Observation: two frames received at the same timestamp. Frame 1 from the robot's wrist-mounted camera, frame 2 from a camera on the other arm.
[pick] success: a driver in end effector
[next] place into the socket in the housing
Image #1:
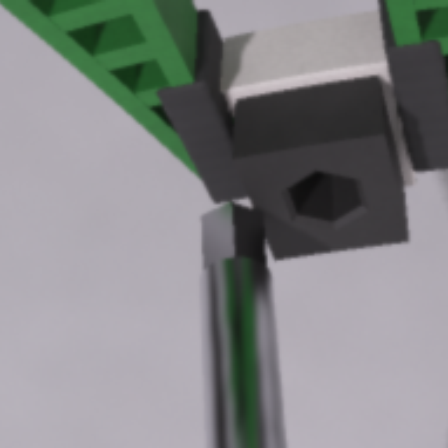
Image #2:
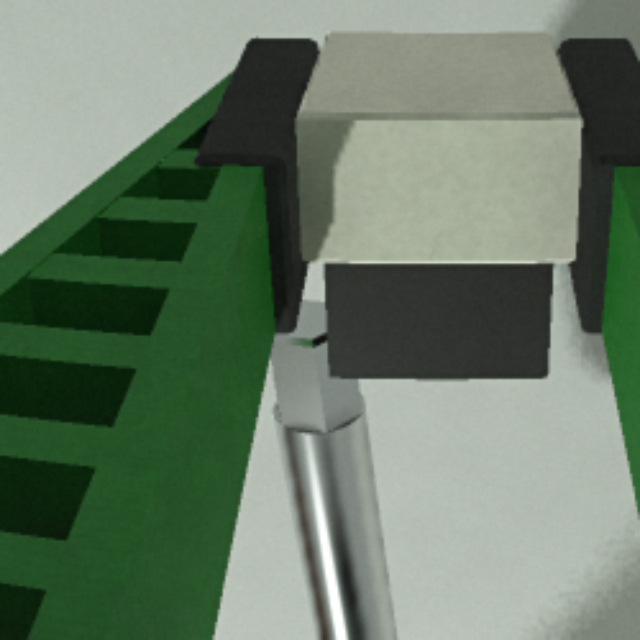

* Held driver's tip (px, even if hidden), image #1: [232, 222]
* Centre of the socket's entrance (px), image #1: [325, 201]
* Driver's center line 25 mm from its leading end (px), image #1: [242, 381]
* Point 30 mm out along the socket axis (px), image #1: [330, 401]
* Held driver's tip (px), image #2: [306, 318]
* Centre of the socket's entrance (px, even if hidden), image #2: [438, 320]
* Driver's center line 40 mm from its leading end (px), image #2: [353, 620]
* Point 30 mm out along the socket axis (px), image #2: [438, 561]
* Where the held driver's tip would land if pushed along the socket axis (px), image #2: [305, 314]
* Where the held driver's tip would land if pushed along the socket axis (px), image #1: [232, 220]
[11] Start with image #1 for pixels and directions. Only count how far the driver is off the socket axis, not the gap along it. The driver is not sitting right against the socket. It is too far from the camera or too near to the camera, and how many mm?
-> Too far from the camera, by 3.6 mm.
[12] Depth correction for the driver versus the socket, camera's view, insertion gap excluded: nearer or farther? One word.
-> nearer
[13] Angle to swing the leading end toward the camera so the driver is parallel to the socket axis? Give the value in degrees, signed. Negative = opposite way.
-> +1
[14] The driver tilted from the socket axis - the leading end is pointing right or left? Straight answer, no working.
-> Left
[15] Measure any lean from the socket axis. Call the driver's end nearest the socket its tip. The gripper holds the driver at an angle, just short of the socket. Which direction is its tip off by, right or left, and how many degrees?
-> Left, 4 degrees
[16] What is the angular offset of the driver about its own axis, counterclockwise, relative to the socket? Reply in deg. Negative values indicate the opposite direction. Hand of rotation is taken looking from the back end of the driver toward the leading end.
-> -14
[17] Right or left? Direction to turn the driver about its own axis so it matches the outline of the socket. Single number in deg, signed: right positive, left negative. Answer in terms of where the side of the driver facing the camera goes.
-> -14
